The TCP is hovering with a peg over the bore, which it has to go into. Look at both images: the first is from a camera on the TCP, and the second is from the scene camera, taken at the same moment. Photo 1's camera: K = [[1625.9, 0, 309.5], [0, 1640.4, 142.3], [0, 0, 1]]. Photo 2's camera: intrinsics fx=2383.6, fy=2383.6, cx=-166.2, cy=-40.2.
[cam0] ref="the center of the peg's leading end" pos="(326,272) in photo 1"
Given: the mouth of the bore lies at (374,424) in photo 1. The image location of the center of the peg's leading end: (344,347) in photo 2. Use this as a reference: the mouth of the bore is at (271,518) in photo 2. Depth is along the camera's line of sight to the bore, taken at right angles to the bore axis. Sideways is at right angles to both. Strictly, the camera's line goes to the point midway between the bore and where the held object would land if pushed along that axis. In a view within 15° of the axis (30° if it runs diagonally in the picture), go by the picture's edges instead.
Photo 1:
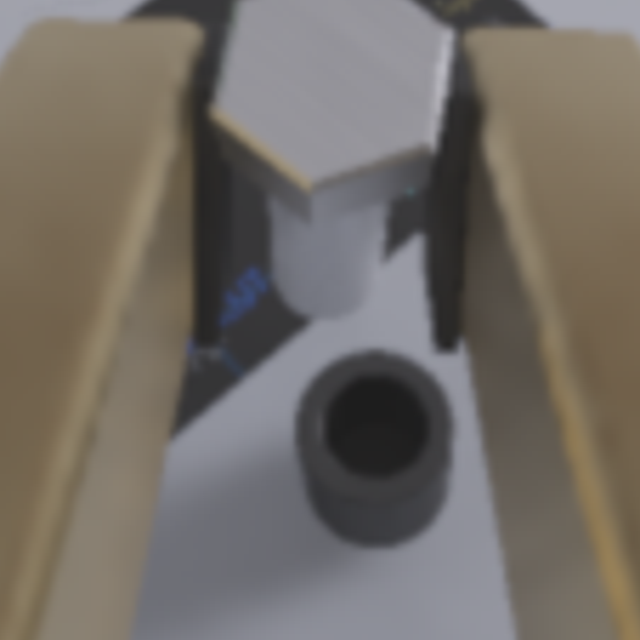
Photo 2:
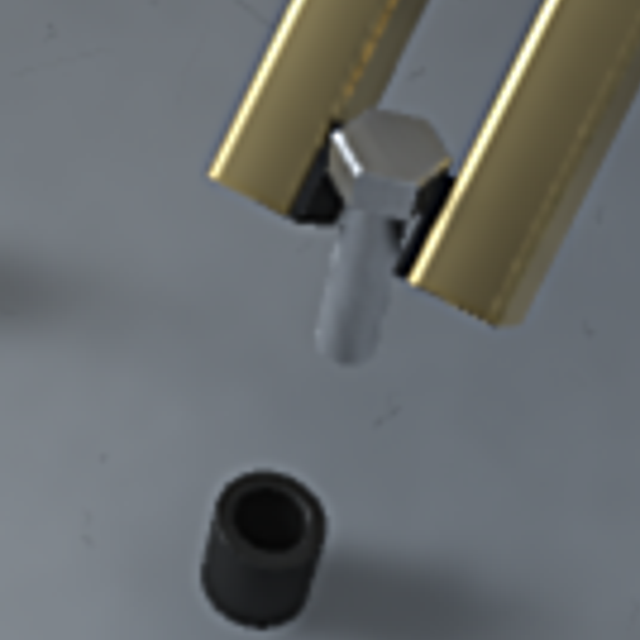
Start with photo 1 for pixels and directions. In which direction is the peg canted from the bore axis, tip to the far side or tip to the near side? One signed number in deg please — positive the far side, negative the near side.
+6
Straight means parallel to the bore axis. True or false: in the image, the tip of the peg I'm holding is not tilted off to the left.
False
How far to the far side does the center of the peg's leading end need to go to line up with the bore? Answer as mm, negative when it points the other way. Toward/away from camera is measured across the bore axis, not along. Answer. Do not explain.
+2.0
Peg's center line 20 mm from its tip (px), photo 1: (329,192)
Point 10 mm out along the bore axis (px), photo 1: (373,396)
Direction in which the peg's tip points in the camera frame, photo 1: [0.00, 0.38, 0.93]
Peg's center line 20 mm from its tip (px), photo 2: (366,255)
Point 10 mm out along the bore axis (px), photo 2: (279,485)
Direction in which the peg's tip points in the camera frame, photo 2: [-0.02, 0.77, 0.64]
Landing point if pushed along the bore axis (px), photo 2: (296,520)
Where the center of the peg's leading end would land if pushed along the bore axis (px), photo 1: (344,444)
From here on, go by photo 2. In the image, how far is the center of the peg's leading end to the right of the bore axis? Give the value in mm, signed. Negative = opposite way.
+4.0
